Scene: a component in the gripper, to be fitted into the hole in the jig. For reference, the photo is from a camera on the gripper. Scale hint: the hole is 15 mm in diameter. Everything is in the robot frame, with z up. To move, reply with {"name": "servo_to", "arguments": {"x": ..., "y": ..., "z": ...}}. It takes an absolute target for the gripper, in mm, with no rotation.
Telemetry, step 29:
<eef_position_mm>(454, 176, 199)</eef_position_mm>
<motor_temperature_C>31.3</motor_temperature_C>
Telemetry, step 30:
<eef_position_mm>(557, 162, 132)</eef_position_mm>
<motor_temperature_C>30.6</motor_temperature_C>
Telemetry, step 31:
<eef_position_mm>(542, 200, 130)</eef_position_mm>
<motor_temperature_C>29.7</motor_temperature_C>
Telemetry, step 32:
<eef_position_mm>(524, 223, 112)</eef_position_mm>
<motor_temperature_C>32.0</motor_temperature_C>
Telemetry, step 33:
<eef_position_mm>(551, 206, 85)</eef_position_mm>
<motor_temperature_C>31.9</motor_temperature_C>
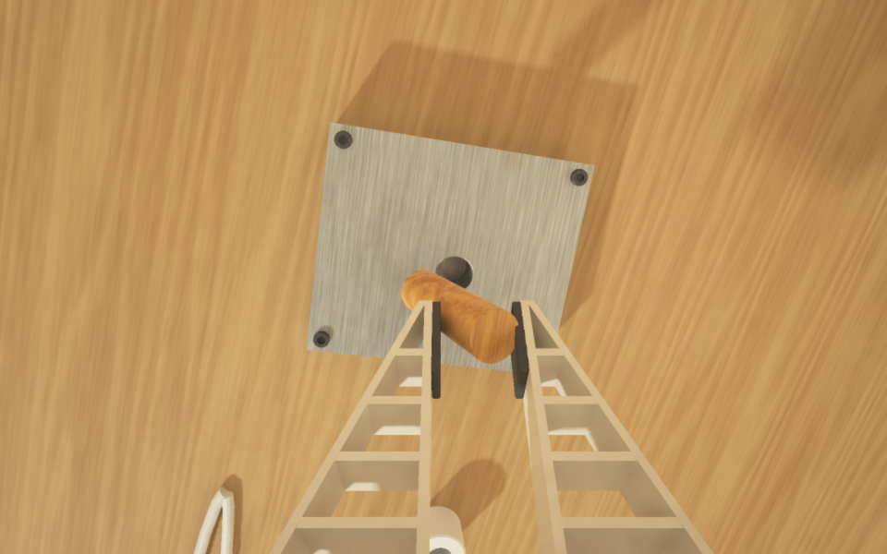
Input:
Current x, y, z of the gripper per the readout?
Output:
(551, 206, 85)

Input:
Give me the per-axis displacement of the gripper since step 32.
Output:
(27, -17, -27)
